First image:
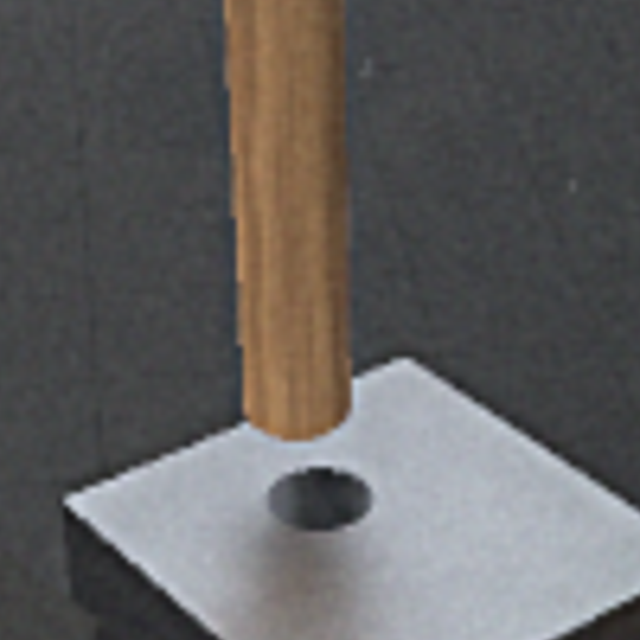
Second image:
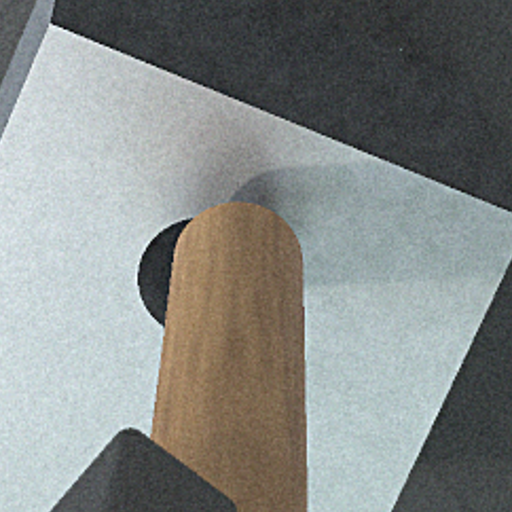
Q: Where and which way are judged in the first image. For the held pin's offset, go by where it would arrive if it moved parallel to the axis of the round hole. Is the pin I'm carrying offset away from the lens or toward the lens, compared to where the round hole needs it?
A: It's offset away from the lens.
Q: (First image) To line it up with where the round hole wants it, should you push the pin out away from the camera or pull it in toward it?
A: Pull in
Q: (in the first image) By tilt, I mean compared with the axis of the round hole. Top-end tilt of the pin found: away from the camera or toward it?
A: The top end is tilted 2.6° toward the camera.
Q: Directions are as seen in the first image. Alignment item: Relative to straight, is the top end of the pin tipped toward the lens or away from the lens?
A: The top end is tipped 2.6° toward the lens.
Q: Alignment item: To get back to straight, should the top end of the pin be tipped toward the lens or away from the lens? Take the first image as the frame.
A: The top end should be tipped 2.6° away from the lens.
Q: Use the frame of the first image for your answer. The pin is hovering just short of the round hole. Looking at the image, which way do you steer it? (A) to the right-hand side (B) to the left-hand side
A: A
